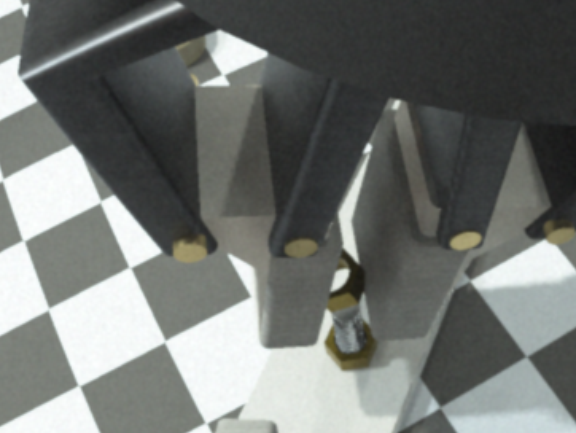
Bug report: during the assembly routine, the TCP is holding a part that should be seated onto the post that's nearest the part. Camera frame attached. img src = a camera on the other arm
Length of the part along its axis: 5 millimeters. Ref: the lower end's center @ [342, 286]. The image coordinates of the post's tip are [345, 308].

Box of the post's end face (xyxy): [330, 295, 360, 321]
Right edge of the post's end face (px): [360, 306]
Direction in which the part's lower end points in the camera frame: [0.29, 0.48, 0.83]
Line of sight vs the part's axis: 35°
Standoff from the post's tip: 0.009 m
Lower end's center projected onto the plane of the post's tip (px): [345, 308]

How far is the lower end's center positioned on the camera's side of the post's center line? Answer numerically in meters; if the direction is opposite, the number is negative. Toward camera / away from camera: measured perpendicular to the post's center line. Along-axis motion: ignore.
0.000

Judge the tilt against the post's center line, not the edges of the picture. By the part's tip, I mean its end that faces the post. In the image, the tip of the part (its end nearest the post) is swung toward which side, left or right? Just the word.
right
